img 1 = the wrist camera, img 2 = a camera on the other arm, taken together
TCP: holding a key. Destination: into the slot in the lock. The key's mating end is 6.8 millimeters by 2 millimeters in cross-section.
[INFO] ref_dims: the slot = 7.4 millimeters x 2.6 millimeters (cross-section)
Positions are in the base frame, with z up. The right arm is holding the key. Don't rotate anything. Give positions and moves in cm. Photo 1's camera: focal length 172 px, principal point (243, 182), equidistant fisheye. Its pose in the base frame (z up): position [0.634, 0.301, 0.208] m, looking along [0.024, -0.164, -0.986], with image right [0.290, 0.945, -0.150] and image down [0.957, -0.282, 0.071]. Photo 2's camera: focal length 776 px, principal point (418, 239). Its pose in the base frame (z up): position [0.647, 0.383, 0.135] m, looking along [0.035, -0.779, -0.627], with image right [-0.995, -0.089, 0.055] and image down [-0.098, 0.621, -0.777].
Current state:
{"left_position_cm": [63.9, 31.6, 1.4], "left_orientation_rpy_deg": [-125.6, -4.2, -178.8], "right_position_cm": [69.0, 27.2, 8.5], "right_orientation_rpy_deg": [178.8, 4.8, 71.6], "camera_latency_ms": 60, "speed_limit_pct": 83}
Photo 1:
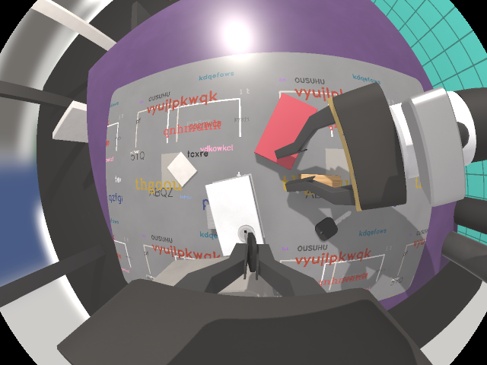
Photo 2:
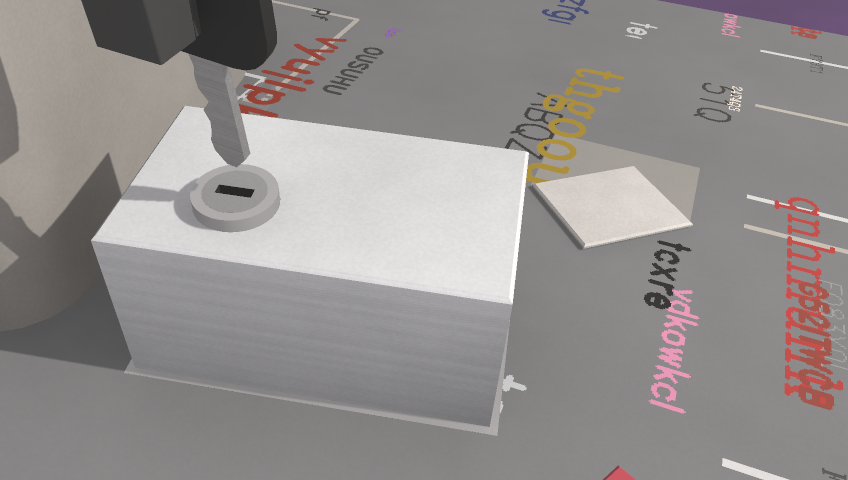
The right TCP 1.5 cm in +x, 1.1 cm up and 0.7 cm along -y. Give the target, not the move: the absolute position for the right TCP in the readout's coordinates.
[70.5, 26.5, 9.6]

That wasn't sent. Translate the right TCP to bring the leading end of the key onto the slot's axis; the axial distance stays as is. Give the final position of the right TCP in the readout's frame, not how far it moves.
[69.1, 27.2, 8.5]
